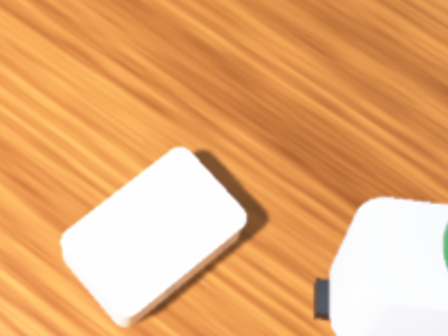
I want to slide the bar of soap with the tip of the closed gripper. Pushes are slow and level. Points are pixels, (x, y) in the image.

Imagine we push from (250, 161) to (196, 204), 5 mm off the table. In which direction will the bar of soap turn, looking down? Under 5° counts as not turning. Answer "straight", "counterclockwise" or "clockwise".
straight
